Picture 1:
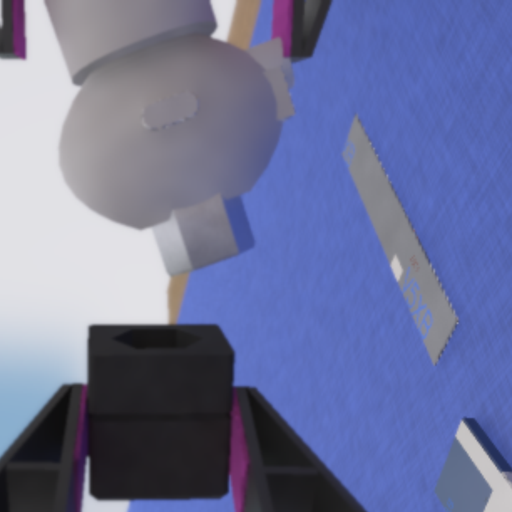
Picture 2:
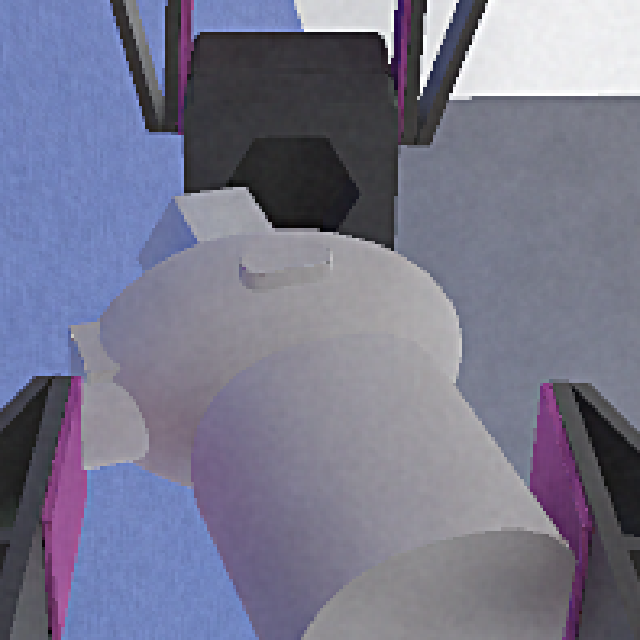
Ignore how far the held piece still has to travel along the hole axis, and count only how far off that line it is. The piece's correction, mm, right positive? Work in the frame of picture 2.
8.3 mm

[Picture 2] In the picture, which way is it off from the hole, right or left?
left

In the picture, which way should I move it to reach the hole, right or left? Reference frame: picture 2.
right

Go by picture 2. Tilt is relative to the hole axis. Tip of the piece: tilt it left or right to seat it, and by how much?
Right by 20°

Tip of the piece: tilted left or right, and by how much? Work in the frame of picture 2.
Left by 20°

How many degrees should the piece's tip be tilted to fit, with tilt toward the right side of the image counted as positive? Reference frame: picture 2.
20°

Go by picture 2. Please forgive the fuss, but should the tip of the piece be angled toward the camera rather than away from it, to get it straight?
No

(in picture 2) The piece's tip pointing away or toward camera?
toward

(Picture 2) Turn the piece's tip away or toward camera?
away
